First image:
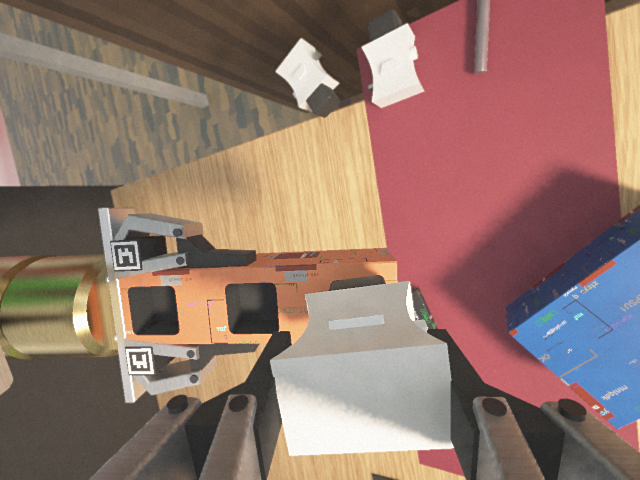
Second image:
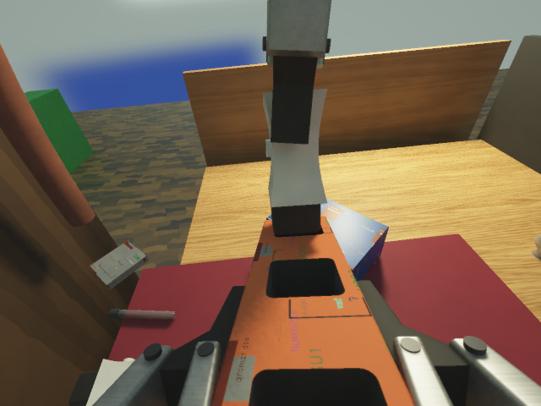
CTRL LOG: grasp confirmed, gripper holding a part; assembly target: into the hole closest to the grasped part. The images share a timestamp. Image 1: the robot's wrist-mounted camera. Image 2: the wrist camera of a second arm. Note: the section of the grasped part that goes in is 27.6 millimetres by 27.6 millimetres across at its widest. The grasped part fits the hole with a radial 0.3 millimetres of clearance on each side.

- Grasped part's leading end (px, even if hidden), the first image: (360, 303)
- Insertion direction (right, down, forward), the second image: [0.09, 0.97, 0.24]
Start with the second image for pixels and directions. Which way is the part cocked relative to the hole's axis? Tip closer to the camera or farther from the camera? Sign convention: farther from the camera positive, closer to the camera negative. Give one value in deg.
1.3
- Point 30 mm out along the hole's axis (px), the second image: (294, 179)
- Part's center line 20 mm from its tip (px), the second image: (293, 194)
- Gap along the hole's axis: 1 mm
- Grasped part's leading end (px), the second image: (294, 225)
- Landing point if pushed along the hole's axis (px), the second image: (294, 227)
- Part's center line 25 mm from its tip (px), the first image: (360, 324)
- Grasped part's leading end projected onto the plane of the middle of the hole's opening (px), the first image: (360, 302)
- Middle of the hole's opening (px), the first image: (358, 306)
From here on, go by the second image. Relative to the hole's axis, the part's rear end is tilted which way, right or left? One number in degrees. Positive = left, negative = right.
-2.0
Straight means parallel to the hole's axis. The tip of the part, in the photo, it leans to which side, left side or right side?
left
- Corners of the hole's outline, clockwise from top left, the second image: (276, 221), (318, 218), (324, 234), (273, 237)
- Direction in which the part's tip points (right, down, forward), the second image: [0.06, 0.96, 0.26]
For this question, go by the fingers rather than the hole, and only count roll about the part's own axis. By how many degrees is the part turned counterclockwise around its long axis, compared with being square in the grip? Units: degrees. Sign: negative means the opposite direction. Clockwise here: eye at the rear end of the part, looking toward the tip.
6.2
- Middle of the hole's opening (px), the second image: (298, 227)
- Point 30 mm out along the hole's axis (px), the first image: (360, 330)
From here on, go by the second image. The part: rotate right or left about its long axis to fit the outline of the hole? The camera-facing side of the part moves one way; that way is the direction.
Left
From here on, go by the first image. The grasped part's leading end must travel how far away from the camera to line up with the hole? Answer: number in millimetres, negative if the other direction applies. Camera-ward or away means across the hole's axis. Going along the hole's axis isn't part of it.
2
